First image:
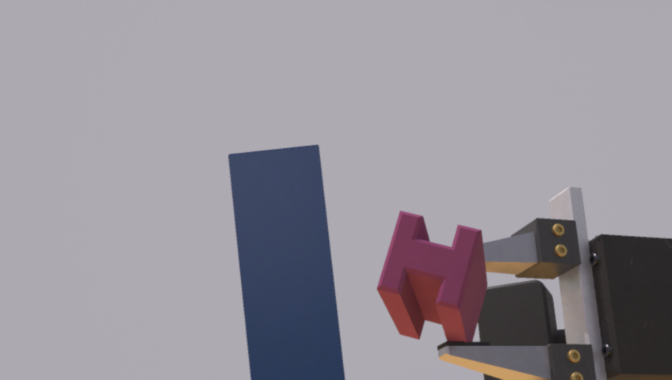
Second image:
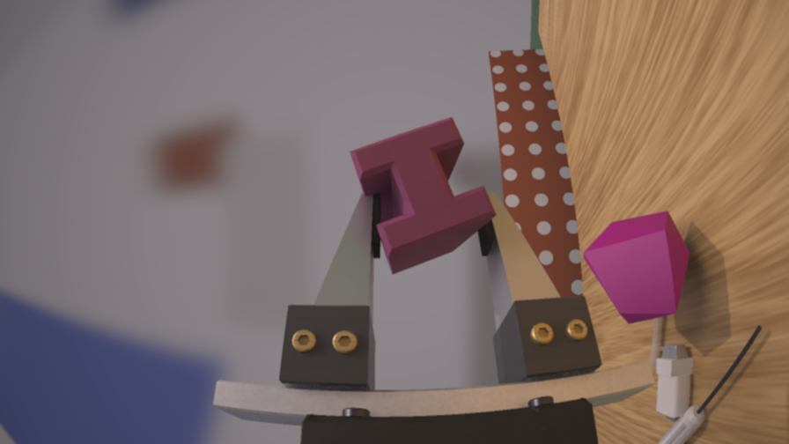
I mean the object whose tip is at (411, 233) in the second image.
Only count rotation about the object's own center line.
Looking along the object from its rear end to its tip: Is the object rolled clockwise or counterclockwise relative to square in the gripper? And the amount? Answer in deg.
20 deg counterclockwise
